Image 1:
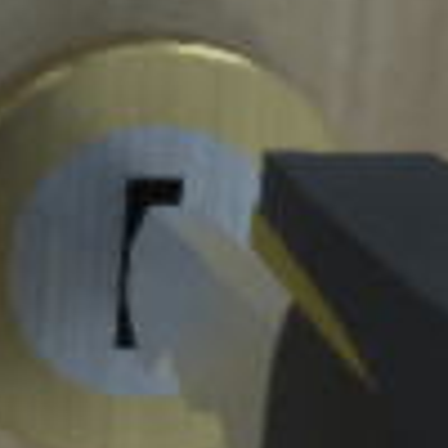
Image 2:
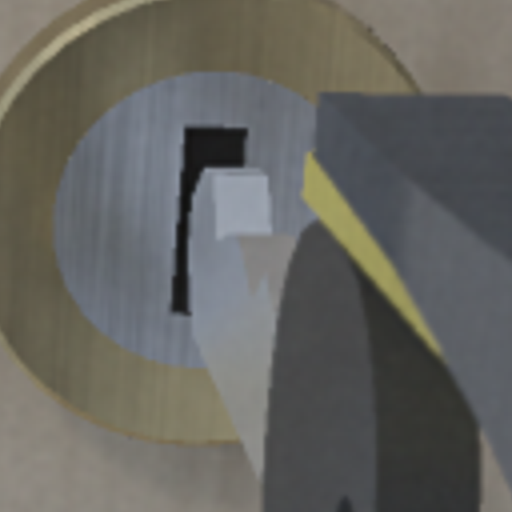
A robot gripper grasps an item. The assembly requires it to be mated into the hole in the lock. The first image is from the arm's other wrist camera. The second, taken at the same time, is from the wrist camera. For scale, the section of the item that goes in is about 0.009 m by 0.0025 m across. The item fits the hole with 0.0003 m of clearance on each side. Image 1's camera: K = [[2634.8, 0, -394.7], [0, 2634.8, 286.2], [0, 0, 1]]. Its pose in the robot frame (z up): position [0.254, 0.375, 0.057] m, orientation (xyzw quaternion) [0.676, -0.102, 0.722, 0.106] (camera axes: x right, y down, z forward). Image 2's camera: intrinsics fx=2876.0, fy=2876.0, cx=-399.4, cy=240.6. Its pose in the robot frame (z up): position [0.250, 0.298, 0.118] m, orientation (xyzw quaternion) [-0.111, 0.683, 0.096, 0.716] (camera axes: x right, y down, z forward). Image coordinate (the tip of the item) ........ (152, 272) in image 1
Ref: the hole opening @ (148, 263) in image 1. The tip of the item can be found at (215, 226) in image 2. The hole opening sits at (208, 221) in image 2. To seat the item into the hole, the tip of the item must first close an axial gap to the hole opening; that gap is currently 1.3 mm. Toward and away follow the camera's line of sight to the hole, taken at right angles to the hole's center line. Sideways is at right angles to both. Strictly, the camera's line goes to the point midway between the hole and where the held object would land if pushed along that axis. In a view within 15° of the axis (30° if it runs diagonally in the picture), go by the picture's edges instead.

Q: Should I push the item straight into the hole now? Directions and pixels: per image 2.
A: Yes. It's lined up and straight, so guide it straight in.
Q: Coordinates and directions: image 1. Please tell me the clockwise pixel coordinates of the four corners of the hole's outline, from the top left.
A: (127, 175), (184, 175), (169, 348), (114, 349)
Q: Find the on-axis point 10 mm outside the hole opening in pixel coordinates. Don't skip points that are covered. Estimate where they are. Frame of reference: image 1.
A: (202, 320)
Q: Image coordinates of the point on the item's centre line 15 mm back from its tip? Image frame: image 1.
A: (236, 364)
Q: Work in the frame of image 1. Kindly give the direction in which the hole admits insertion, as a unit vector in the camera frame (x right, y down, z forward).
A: [-0.06, -0.29, 0.95]
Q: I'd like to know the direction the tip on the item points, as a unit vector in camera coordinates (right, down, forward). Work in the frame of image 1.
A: [-0.06, -0.29, 0.95]
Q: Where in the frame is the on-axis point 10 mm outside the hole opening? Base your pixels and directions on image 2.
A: (242, 284)
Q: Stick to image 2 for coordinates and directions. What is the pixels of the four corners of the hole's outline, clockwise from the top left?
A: (184, 125), (247, 127), (232, 316), (169, 314)
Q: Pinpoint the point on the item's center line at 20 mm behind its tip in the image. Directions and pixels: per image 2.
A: (290, 364)
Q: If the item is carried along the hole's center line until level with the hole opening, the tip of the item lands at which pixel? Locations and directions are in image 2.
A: (211, 218)
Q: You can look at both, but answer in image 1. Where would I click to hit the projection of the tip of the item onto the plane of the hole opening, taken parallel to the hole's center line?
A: (145, 266)
